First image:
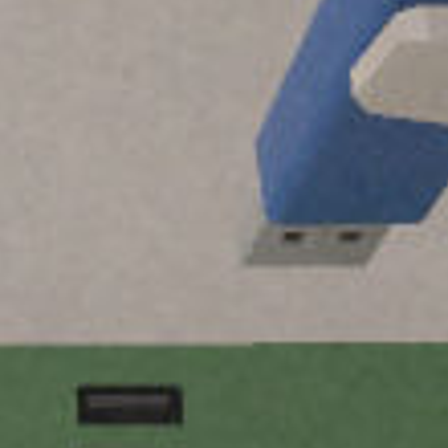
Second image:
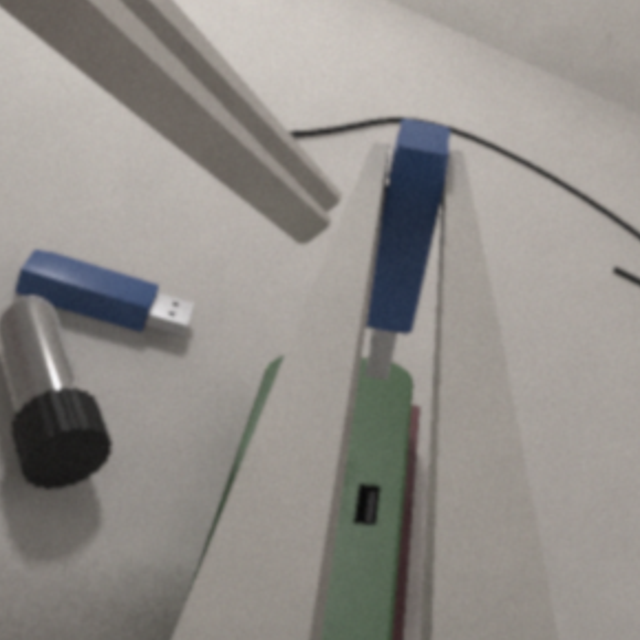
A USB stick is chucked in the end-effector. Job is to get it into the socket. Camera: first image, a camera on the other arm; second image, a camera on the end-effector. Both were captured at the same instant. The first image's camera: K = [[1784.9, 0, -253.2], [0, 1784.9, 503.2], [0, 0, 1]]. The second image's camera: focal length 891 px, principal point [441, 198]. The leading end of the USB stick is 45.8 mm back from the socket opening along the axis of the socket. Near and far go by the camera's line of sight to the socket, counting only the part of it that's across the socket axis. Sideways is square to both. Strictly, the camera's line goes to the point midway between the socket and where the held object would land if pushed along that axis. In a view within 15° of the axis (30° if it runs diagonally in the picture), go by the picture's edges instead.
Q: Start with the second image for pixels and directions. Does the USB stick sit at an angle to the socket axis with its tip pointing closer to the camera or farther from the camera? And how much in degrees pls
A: Farther, 2°
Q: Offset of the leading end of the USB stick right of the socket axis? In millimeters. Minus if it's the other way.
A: -0.3
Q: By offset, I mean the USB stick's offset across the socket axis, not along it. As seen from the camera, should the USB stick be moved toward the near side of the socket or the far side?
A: far
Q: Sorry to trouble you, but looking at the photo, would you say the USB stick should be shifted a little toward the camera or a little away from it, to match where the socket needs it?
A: away
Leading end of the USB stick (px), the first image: [300, 247]
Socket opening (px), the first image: [129, 405]
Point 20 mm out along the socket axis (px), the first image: [161, 345]
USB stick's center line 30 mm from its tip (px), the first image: [407, 59]
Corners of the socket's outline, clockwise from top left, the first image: [75, 385], [181, 384], [184, 425], [77, 426]
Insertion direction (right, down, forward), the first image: [0.03, 0.27, 0.96]
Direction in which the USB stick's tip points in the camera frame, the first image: [0.00, 0.36, 0.93]
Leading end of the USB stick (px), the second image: [378, 360]
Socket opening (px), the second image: [367, 504]
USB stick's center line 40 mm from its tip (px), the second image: [415, 183]
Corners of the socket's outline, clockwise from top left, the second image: [359, 483], [380, 485], [376, 525], [352, 523]
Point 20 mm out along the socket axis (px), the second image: [373, 435]
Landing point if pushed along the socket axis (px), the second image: [363, 531]
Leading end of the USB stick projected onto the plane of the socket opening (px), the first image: [200, 404]
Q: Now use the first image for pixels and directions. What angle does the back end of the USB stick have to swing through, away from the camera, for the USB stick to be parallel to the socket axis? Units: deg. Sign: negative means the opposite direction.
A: -6
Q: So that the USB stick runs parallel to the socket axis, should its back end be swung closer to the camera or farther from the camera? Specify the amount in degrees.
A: Closer, 6°
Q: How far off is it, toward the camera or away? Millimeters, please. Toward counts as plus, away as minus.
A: -4.4 mm
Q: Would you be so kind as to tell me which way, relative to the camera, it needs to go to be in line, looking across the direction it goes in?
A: Toward the camera
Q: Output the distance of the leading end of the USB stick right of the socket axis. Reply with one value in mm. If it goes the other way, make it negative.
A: 7.1
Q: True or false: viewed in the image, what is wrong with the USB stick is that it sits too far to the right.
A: True
